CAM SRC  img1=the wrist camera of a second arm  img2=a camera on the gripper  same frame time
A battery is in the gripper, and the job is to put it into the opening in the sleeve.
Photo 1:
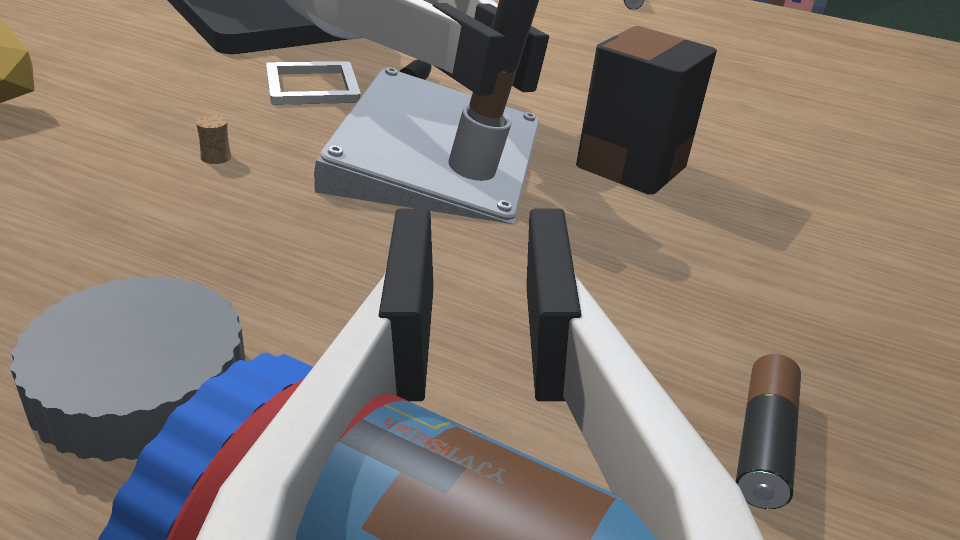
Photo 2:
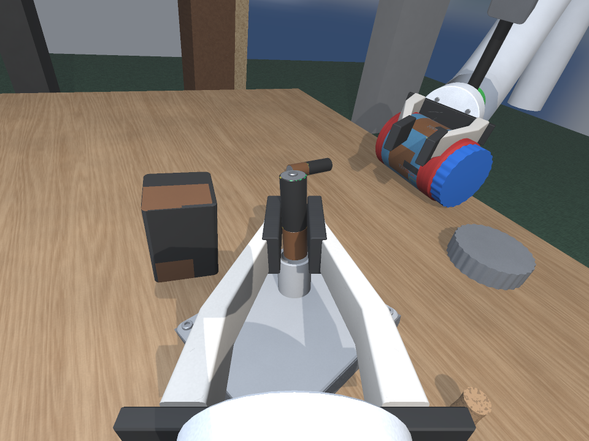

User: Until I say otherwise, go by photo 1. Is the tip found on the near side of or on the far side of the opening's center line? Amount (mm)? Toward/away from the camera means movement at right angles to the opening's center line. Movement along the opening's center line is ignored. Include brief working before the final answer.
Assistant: Photo 1: tip at (485, 110), opening at (487, 115)
Photo 2: tip at (295, 253), opening at (294, 255)
Let g be the gap along the axis, d the offset away from photo 1's camera, and s the offset to the right in photo 1
s ≈ -1.3 mm
In photo 1 it looks 1.9 mm out along the axis: 0.91 g + 0.42 d = 1.9
In photo 2 it looks 0.9 mm out along the axis: 0.82 g - 0.42 d + 0.4 s = 0.9
Solving: g = 1.9 mm, d = 0.4 mm
Final answer: 0.4 mm to the far side

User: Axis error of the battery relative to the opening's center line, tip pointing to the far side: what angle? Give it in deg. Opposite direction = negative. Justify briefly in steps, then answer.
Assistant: If it were straight, the battery would be seen about 65° from end-on
It's seen about 67° from end-on
Its back end leans 67 - 65 = 2° to the far side, so its tip points to the near side
Final answer: -2

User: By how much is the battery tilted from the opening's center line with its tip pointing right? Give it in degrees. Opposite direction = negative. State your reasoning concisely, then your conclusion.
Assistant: Tip at (485, 110)
30 mm back along its center line: (507, 39)
If it were straight, that would be at (506, 40)
The difference has a component of 0.3 px right
At about 2.61 px/mm, that's 0.3 / 2.61 = 0.1 mm
Its back end leans asin(0.1 / 30) = 0° that way
Final answer: 0

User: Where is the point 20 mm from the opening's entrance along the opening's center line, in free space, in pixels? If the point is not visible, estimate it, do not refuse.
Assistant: (501, 70)

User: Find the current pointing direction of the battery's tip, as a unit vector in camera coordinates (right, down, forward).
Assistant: [-0.27, 0.79, 0.55]

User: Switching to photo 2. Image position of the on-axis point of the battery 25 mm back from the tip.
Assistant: (294, 216)

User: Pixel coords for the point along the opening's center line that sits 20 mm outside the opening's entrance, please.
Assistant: (294, 226)

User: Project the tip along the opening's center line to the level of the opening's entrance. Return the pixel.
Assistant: (295, 256)

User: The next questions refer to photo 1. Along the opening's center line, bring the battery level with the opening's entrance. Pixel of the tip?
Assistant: (484, 114)
